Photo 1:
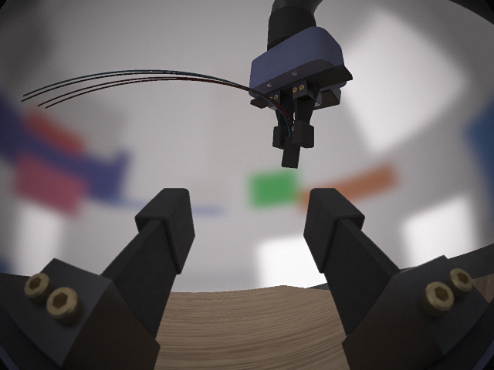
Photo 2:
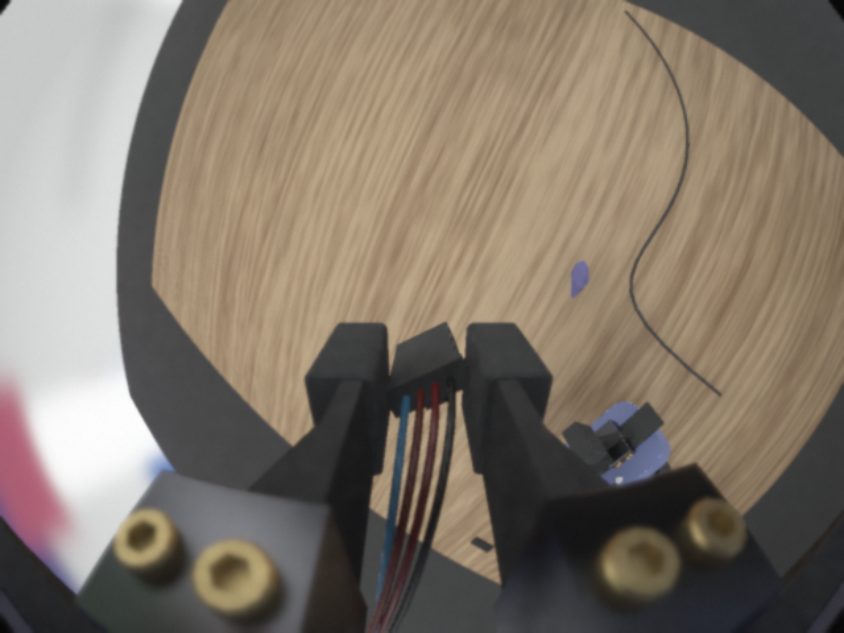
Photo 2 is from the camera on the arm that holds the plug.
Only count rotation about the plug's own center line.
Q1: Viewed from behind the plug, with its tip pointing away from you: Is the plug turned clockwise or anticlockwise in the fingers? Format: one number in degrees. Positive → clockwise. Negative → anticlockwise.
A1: -26
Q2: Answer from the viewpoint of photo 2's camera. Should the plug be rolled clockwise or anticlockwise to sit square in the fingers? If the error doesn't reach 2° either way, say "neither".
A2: clockwise
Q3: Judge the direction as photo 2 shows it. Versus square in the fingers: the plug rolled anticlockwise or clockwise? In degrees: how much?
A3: anticlockwise, 26°
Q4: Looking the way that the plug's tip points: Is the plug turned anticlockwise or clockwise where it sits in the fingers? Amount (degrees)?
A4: anticlockwise, 26°
